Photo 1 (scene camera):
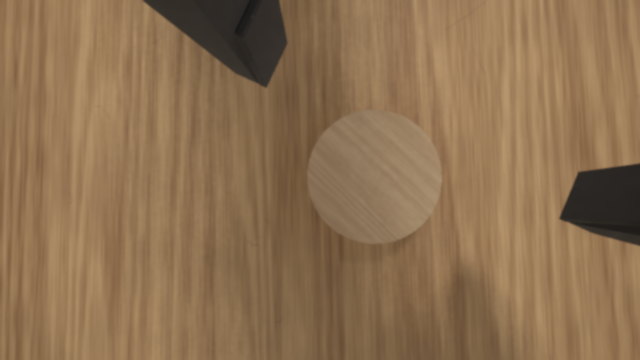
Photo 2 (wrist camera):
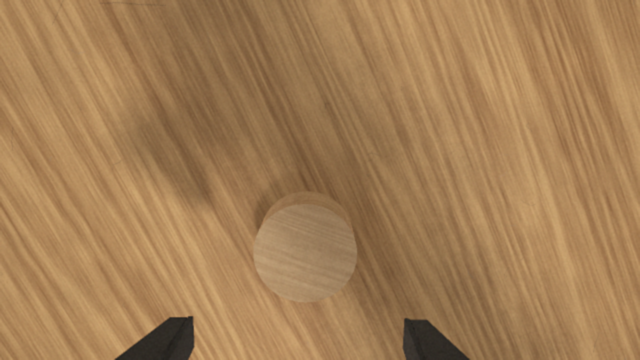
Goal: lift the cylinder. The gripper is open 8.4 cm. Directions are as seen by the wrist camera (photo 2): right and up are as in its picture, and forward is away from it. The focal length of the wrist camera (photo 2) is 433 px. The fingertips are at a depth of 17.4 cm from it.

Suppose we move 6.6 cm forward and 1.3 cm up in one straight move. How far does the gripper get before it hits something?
All the way

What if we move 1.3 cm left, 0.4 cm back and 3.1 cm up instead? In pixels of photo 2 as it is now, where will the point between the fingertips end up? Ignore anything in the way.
(265, 258)

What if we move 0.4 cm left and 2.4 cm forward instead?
(292, 314)

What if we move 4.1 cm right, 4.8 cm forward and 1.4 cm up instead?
(382, 272)

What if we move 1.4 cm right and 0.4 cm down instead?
(333, 340)
